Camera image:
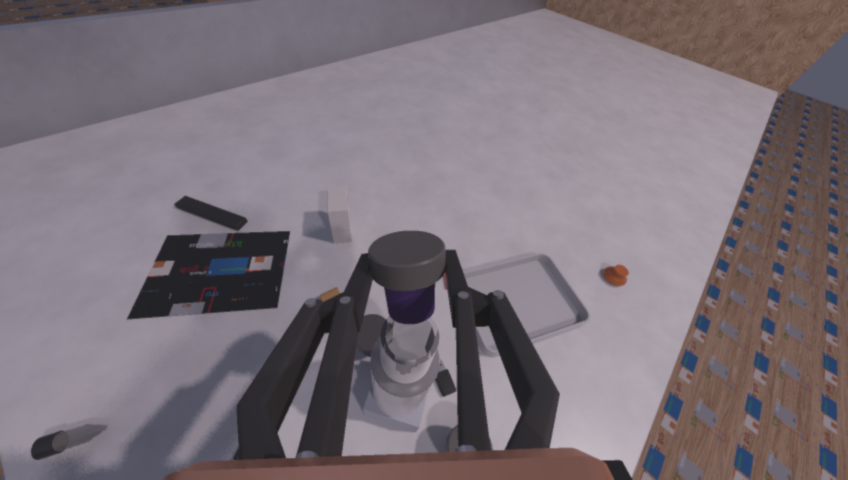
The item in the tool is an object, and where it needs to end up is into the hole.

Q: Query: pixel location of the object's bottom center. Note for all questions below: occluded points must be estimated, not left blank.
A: (411, 308)

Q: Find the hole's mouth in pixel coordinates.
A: (410, 335)

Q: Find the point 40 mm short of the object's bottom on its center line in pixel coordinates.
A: (406, 248)

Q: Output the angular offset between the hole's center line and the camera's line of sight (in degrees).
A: 21°

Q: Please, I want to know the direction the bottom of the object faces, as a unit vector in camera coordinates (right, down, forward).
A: [0.04, 0.90, 0.44]

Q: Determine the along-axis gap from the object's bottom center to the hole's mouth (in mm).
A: 18 mm

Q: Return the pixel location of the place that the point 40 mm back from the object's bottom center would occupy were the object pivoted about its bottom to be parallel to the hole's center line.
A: (417, 272)

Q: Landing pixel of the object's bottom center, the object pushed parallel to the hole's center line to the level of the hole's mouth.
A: (409, 320)

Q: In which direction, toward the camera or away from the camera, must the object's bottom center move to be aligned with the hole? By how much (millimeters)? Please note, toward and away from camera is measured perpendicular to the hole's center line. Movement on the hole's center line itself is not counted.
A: Toward, 9 mm

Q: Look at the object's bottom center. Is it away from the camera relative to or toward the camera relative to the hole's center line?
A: Away

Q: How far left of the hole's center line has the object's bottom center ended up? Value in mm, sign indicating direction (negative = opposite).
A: +2

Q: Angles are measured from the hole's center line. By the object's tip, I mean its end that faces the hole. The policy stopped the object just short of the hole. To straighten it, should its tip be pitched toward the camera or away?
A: Its tip should be pitched away from the camera.

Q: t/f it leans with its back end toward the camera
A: false

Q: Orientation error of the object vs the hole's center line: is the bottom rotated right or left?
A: Right

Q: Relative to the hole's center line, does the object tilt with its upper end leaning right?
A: No
